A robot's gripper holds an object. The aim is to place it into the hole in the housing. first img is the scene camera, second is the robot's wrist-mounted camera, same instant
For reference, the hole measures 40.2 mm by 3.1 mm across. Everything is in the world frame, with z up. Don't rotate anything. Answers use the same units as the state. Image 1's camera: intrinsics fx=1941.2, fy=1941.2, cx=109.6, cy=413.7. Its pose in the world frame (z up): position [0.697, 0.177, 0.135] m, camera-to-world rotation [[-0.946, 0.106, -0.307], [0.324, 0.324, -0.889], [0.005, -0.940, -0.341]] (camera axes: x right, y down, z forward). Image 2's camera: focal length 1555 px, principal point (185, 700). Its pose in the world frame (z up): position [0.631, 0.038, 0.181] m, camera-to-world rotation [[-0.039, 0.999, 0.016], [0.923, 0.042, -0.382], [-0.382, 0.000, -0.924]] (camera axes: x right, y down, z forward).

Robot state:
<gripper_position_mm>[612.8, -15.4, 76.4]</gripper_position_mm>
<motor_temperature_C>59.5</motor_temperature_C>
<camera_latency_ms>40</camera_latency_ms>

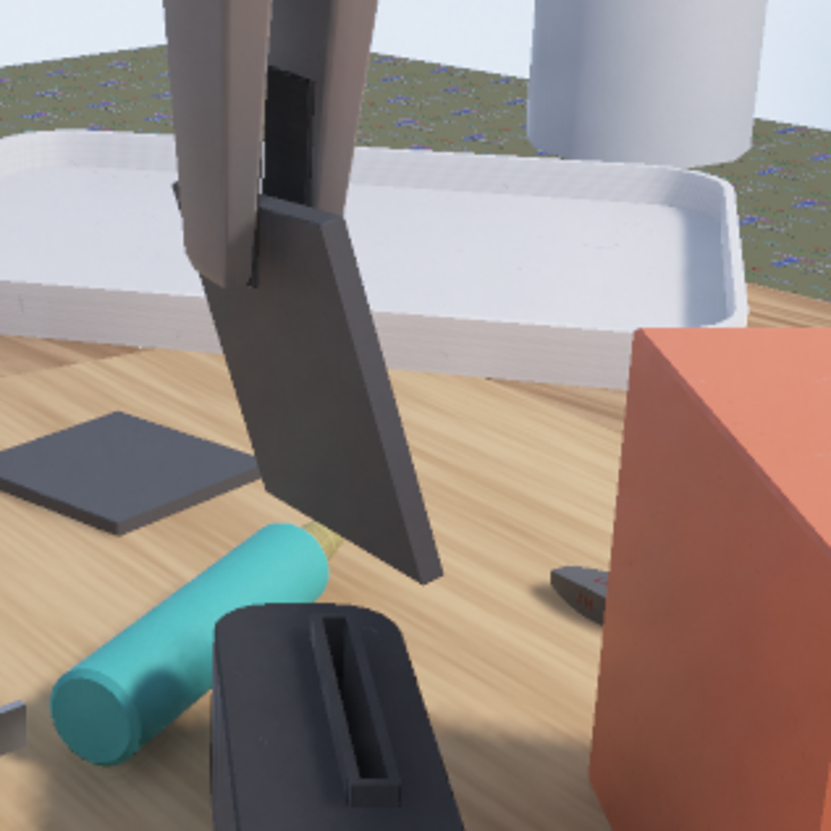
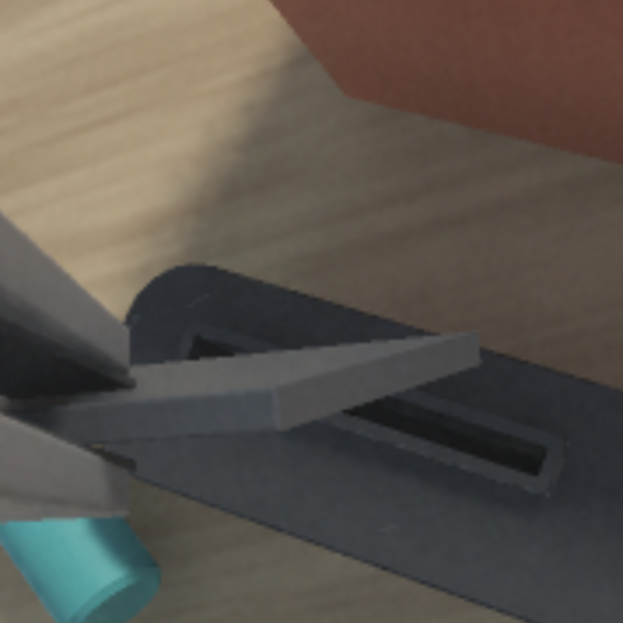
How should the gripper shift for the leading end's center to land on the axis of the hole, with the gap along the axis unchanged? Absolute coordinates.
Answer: [612.6, -12.6, 76.4]
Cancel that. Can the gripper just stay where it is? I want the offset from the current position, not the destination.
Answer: [0.0, 0.0, 0.0]
